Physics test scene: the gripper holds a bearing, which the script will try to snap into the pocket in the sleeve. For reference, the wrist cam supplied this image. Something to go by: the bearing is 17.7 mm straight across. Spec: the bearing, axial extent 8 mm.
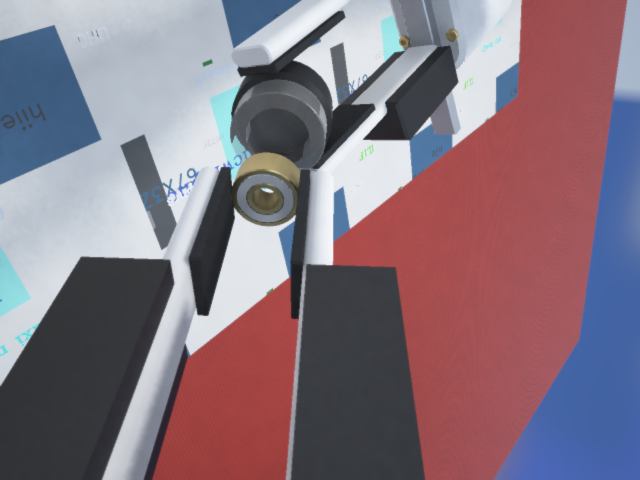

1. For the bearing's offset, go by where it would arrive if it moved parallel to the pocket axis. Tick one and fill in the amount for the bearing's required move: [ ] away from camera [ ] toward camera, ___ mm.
Toward camera, 5.0 mm
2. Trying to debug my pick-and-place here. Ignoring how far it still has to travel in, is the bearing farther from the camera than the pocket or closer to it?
Farther
